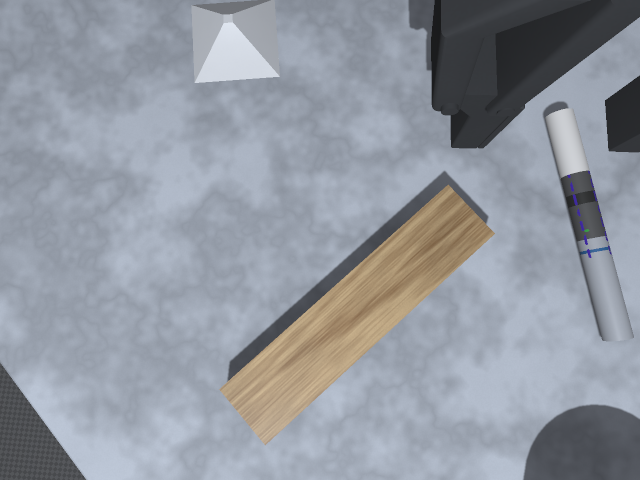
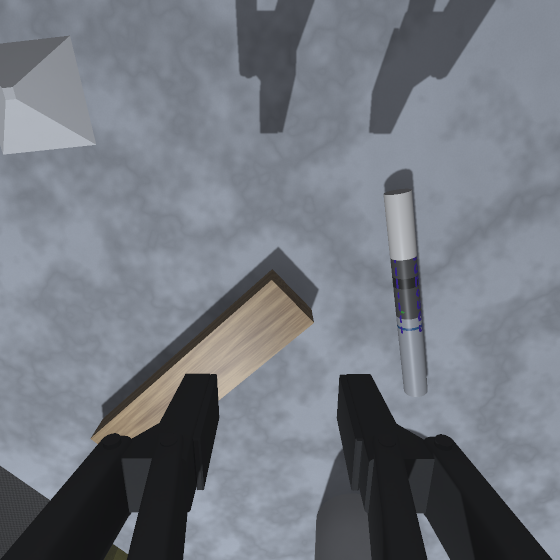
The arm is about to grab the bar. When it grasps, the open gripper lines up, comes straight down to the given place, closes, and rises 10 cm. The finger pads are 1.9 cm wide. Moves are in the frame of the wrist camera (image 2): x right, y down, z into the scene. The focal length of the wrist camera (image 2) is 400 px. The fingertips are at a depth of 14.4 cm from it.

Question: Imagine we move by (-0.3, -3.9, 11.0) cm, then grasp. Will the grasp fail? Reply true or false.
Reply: true

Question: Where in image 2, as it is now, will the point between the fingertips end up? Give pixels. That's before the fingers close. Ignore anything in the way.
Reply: (274, 284)

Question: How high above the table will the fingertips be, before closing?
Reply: 0.9 cm
